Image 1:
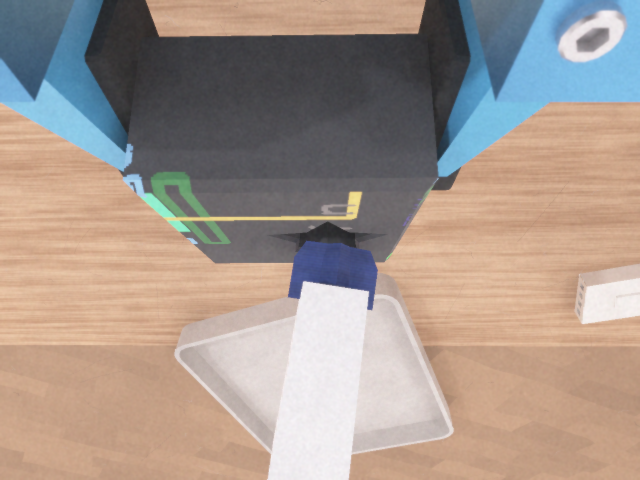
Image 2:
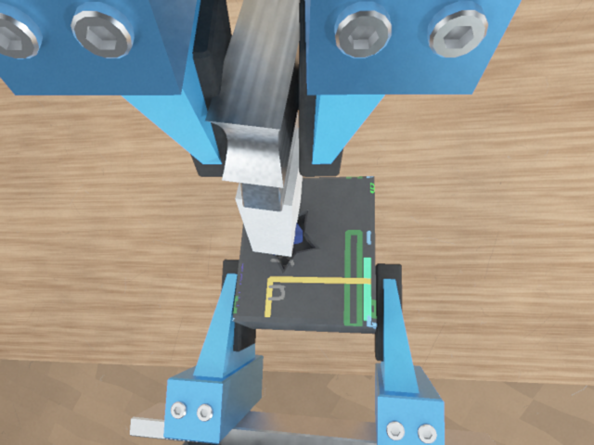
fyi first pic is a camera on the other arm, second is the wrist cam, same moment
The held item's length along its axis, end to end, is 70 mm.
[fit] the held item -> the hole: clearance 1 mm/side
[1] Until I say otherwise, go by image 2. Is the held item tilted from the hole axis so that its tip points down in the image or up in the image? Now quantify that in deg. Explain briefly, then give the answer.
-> Tip at (278, 235)
50 mm back along its center line: (269, 131)
If it were straight, that would be at (228, 157)
The difference has a component of 24.5 px up in the image
At about 4.29 px/mm, that's 24.5 / 4.29 = 5.7 mm
Its rear end leans asin(5.7 / 50) = 7° that way, so its tip points down in the image
So: down, 7°

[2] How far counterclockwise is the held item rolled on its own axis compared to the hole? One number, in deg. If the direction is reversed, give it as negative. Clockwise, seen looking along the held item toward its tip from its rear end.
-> -5

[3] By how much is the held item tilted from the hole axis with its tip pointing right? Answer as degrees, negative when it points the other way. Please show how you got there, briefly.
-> Tip at (278, 235)
50 mm back along its center line: (269, 131)
If it were straight, that would be at (228, 157)
The difference has a component of 39.1 px right
At about 4.8 px/mm, that's 39.1 / 4.8 = 8.1 mm
Its rear end leans asin(8.1 / 50) = 9° that way, so its tip points left
So: -9
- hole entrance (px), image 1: (327, 240)
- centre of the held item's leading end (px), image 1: (337, 247)
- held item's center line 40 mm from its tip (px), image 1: (304, 468)
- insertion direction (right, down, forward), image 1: [0.00, -0.96, 0.27]
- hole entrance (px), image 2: (285, 237)
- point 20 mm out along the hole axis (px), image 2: (271, 214)
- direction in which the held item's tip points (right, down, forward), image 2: [0.00, 0.46, 0.89]
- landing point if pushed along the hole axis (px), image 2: (279, 237)
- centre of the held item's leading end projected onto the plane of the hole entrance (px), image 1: (337, 240)
